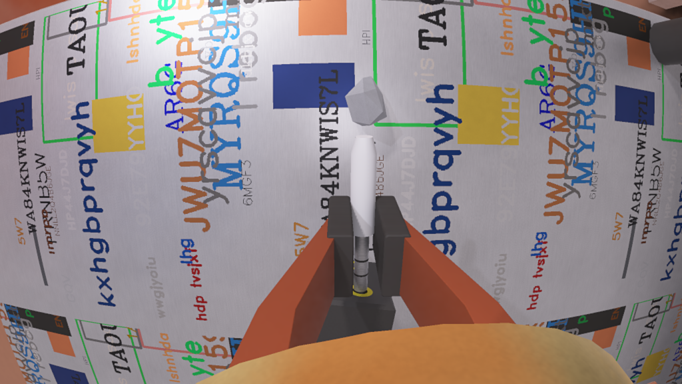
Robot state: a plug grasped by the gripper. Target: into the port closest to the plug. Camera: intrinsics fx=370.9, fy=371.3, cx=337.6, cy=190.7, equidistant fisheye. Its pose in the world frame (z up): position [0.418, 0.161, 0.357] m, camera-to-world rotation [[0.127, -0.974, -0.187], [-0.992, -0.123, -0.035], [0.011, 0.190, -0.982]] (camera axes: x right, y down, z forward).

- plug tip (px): [360, 289]
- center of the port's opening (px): [360, 290]
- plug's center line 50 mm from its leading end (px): [363, 187]
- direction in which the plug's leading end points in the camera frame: [0.00, 0.95, 0.32]
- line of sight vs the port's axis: 64°
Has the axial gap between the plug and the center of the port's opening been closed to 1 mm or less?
yes
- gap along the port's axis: 1 mm
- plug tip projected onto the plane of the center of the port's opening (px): [360, 290]
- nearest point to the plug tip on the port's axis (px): [360, 289]
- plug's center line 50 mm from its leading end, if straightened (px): [377, 184]
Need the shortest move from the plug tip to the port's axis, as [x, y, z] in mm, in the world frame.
[0.0, 0.0, -0.2]
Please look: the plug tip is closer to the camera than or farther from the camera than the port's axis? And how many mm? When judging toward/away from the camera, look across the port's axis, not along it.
0 mm
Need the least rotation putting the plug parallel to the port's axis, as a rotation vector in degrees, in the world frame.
[0, 8, -7]
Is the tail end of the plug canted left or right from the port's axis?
left
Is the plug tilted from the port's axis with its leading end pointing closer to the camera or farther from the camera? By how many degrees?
farther, 9°
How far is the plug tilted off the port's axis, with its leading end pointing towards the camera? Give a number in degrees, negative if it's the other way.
-9
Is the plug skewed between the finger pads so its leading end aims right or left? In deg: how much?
0°
